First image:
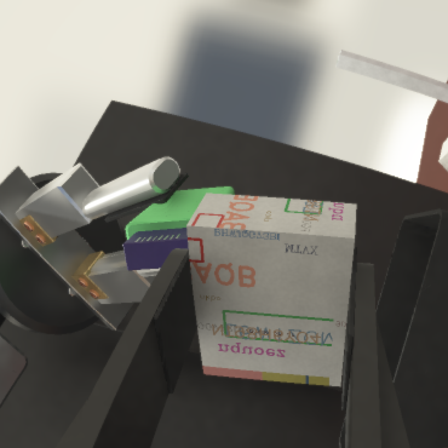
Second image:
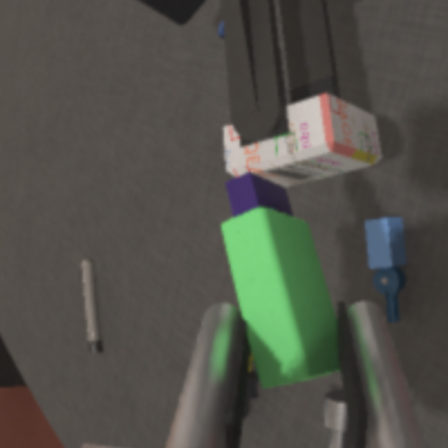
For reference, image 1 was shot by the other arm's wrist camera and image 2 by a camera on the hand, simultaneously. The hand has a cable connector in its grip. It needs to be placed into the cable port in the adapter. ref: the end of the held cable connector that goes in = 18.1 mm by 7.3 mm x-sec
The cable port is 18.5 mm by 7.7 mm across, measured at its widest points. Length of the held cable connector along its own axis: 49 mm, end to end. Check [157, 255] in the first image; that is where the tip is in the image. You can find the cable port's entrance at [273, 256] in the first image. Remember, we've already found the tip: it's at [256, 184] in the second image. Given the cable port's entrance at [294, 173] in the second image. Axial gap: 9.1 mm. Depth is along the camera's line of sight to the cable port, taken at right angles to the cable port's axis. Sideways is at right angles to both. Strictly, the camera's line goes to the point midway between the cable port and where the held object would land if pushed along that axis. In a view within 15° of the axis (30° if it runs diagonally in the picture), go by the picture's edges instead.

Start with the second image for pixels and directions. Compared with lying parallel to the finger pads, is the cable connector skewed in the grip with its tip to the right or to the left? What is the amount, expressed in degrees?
14° left
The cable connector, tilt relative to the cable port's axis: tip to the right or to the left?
Left
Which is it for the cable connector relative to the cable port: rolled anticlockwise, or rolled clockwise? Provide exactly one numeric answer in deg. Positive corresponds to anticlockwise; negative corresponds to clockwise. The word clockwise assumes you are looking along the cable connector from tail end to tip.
-7
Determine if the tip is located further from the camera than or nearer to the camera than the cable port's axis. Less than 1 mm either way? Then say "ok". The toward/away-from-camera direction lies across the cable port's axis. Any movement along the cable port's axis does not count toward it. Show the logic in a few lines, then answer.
The second image: tip at [256, 184], cable port at [294, 173]
The first image: tip at [157, 255], cable port at [273, 256]
Let g be the gap along the axis, d the offset away from the second image's camera, and s the offset to the right in the second image
s ≈ -10.8 mm
In the second image it looks 1.9 mm out along the axis: 0.97 g + 0.23 d + 0.01 s = 1.9
In the first image it looks -28.5 mm across the axis (right is positive): 0.68 d + 0.73 s = -28.5
Solving: g = 9.3 mm, d = -30.3 mm
So: Nearer
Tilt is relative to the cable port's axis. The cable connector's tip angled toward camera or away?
away
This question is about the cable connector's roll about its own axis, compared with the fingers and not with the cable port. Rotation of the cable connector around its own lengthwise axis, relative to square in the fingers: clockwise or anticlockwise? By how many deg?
29° anticlockwise
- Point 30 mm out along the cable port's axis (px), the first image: [290, 197]
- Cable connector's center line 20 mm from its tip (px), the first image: [178, 231]
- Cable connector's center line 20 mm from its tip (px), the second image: [276, 259]
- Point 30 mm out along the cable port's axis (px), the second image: [306, 270]
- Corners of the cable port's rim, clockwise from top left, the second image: [266, 171], [288, 165], [321, 174], [300, 179]
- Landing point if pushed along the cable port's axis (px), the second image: [253, 150]
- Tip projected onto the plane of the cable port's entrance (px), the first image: [145, 275]
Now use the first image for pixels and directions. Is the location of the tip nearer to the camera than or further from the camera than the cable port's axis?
Further
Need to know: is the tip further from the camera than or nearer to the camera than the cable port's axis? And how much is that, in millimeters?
20.1 mm further
